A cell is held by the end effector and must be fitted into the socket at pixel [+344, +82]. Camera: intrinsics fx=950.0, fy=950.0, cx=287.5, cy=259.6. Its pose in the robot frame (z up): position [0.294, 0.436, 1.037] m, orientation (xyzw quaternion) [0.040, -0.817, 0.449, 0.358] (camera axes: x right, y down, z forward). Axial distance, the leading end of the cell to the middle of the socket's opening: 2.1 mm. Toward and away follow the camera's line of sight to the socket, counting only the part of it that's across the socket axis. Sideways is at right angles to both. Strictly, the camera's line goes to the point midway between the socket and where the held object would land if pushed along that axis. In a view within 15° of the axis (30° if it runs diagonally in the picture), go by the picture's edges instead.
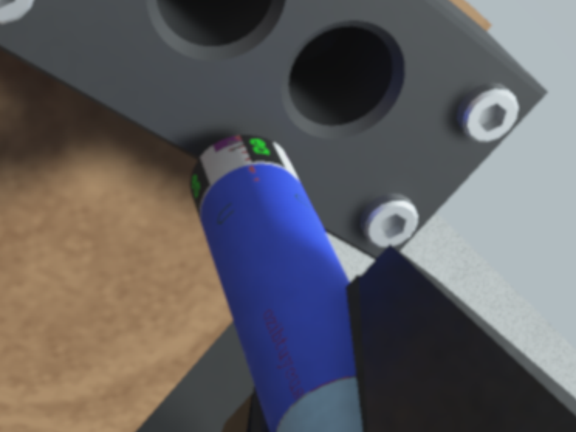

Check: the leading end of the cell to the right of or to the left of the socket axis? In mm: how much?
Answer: Left, 13.8 mm

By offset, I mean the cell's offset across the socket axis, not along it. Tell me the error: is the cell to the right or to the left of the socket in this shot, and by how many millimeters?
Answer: To the left, 13.8 millimeters

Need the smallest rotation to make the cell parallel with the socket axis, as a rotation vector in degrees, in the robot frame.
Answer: [0, 0, 0]

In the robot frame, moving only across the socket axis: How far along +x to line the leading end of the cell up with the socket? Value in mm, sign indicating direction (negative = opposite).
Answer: -3.4

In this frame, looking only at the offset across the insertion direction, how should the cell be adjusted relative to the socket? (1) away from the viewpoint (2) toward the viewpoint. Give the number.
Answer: 2

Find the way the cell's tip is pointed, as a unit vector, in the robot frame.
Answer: [0.00, -1.00, 0.00]

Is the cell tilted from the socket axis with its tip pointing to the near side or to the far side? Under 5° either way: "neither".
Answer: neither
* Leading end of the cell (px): (240, 178)
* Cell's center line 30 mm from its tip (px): (324, 381)
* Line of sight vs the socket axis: 33°
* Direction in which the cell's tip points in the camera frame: [-0.26, -0.59, 0.76]
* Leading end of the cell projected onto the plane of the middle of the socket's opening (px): (235, 167)
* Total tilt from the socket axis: 0°
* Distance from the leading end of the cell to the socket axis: 14.1 mm
